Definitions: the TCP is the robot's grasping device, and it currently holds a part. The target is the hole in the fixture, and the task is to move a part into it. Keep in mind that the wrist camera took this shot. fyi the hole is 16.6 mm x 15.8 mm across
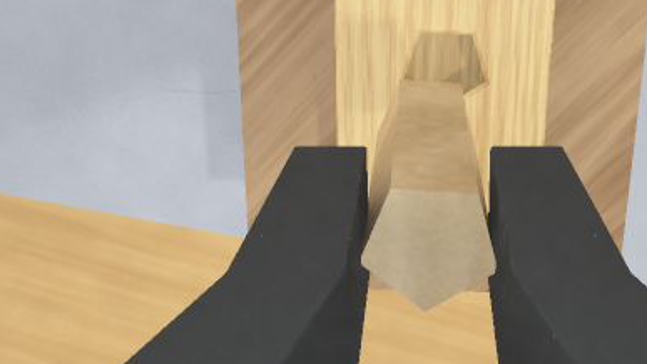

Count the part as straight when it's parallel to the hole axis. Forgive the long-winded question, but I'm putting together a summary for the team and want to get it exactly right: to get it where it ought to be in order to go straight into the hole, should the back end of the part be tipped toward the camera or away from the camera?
Away
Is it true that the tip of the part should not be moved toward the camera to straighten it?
No
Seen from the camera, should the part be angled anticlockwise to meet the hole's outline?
Yes
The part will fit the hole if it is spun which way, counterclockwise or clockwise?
counterclockwise
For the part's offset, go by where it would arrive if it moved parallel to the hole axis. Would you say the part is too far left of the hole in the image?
Yes
